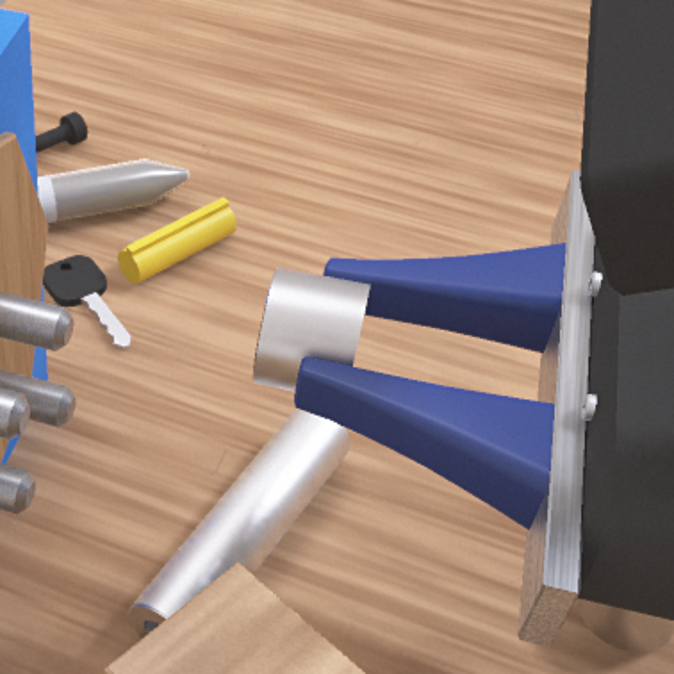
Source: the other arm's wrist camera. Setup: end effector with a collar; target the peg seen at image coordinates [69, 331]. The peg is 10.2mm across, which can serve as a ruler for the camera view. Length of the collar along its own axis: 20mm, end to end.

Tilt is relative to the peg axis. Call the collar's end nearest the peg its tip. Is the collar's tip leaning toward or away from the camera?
It's leaning toward the camera.

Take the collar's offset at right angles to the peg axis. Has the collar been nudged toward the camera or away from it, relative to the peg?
Toward it
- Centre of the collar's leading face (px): (265, 325)
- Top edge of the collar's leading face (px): (277, 267)
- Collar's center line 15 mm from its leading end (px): (335, 339)
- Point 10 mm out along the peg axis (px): (110, 342)
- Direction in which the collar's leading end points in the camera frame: [-0.95, -0.21, 0.22]
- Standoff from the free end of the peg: 43 mm
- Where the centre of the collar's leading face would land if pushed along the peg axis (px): (74, 279)
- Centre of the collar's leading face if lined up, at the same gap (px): (254, 378)
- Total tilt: 3°
